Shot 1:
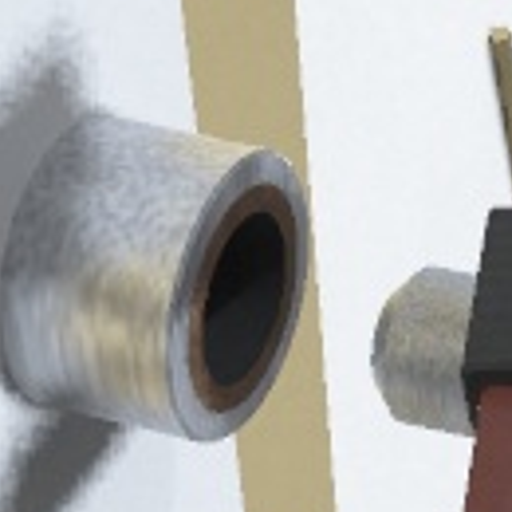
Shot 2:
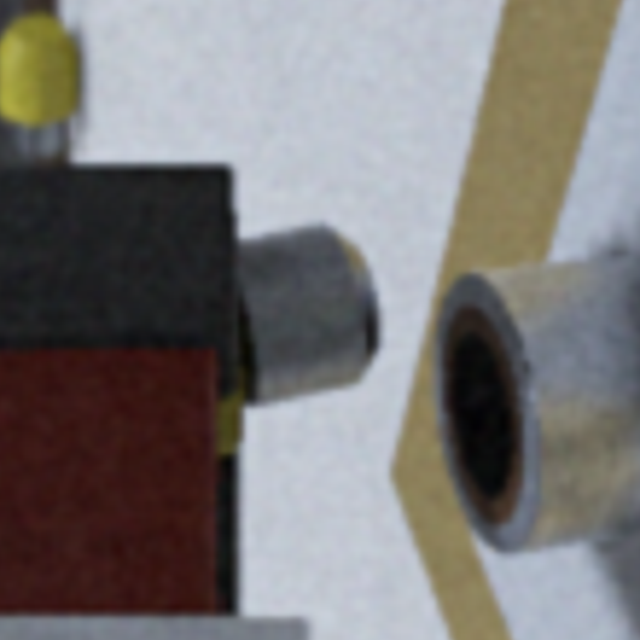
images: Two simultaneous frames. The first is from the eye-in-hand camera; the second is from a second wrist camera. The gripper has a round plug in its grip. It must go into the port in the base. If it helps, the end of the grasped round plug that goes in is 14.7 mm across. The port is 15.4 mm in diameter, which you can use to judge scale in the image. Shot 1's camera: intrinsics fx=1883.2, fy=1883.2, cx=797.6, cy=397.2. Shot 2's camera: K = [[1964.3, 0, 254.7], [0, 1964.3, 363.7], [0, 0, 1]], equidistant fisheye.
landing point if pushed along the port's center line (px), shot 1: (295, 316)
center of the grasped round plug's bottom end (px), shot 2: (362, 299)
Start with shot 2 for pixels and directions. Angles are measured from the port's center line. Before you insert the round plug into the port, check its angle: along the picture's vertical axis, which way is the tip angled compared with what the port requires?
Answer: Up
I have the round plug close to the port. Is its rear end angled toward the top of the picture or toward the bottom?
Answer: Bottom
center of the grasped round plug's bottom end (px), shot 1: (396, 340)
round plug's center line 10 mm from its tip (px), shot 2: (253, 322)
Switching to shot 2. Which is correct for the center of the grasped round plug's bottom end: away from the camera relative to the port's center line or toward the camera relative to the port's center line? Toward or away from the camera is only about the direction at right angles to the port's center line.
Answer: toward
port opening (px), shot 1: (245, 298)
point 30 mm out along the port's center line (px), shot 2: (155, 463)
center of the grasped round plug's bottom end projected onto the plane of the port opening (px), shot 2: (467, 285)
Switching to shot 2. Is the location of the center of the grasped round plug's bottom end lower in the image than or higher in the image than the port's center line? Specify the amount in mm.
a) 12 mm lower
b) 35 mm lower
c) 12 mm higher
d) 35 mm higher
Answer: c
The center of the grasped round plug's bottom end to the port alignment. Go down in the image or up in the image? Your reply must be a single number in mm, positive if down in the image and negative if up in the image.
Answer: 12
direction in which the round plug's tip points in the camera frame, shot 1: [-0.96, -0.19, 0.20]
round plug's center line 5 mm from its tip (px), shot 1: (447, 350)
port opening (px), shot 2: (481, 415)
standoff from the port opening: 10 mm
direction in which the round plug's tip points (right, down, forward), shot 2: [0.96, -0.21, 0.20]
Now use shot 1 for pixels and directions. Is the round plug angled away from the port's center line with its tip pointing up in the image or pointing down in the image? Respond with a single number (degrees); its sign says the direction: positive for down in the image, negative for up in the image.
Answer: 2
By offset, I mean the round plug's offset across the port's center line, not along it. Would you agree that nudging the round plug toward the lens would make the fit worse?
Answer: No
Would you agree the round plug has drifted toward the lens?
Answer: No
